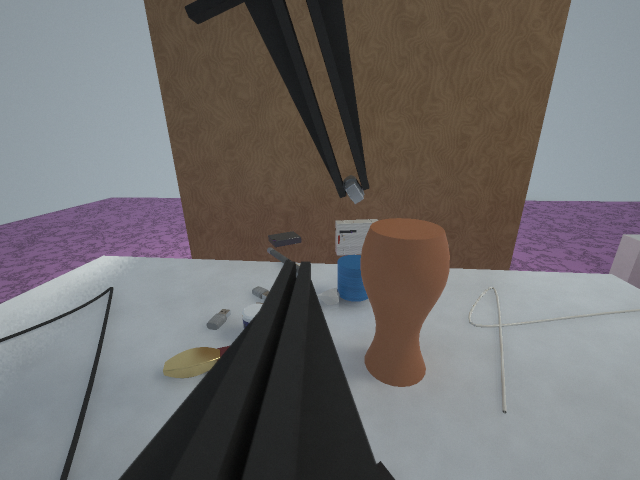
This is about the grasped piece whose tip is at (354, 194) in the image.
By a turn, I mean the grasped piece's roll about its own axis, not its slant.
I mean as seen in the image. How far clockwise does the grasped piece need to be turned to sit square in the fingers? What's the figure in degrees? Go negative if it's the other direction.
15

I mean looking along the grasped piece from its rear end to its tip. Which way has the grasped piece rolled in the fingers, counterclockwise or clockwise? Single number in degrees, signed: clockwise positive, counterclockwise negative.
15
